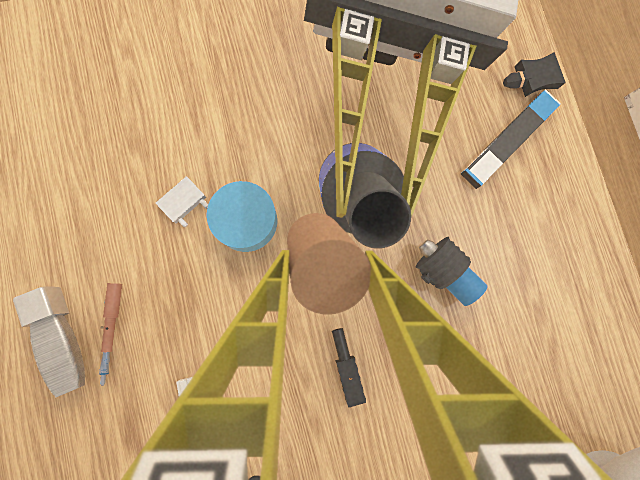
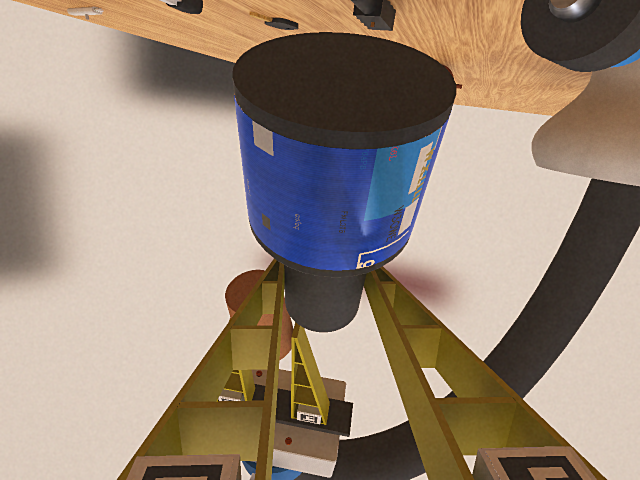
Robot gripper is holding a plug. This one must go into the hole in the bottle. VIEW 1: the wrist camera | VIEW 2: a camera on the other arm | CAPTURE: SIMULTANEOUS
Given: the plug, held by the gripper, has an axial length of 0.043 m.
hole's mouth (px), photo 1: [380, 219]
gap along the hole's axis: 12.5 mm
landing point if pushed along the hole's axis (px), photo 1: [314, 231]

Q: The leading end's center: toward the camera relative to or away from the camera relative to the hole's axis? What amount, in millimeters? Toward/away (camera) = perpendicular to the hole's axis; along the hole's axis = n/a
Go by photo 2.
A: 14.8 mm away
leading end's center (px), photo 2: [253, 291]
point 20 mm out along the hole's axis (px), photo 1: [388, 232]
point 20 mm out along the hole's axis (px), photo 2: [319, 323]
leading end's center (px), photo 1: [314, 239]
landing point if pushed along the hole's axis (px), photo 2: [251, 275]

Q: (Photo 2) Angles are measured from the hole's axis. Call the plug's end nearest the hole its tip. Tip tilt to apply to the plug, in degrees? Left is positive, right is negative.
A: -6°

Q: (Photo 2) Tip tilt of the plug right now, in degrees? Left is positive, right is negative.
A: +6°
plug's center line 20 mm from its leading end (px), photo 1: [321, 255]

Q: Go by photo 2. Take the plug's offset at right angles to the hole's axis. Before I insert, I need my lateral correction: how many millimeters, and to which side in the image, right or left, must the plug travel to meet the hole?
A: 31.2 mm, right

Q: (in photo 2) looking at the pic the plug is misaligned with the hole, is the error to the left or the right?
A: to the left
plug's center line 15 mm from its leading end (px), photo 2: [258, 309]
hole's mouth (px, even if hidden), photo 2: [322, 299]
